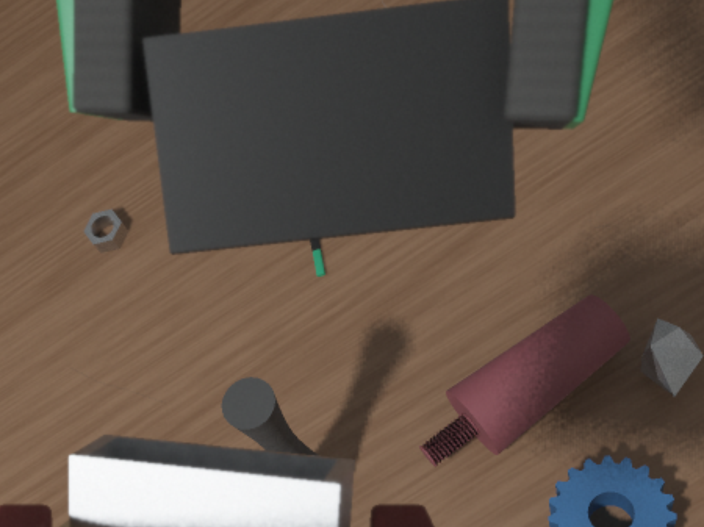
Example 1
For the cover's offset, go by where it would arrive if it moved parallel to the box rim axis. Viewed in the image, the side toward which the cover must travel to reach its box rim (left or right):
Left
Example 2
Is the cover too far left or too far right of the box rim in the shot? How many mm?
Right, 15.7 mm
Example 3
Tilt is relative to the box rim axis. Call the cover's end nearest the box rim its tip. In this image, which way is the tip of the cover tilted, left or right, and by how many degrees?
Right, 8 degrees
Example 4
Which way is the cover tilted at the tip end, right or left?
Right
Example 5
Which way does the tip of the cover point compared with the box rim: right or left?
Right
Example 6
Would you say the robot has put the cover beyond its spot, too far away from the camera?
No
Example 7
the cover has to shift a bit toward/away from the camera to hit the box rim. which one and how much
away, 1.6 mm
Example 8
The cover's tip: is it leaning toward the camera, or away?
away
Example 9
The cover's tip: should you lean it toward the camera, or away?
toward
